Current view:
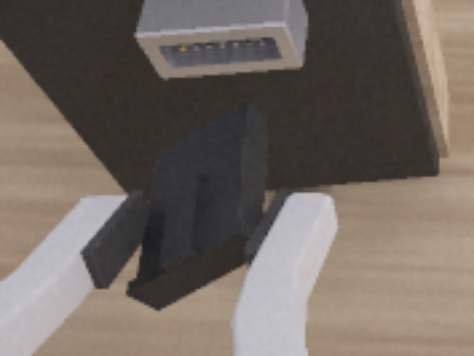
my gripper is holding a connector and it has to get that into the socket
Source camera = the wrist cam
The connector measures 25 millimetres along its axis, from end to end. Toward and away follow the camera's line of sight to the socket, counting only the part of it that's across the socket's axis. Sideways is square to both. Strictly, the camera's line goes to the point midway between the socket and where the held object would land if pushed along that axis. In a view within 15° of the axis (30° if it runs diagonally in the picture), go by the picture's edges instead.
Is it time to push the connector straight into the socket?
Not yet. Swing the connector's back end 2° left and 9° away from the camera, pivoting on its leading end. Twist it 25° clockwise, as seen from its back end. Move the connector 1 mm left and 2 mm towards the camera. Then slide it straight in.
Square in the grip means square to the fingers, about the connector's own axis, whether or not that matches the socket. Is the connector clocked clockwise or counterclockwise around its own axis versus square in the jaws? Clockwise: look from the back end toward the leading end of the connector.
counterclockwise
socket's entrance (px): [221, 52]
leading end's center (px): [212, 136]
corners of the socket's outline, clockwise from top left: [157, 46], [273, 37], [283, 59], [170, 68]
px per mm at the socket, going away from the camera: 4.5
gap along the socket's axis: 15 mm
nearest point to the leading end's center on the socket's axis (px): [207, 126]
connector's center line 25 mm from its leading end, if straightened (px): [185, 286]
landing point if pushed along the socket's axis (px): [225, 63]
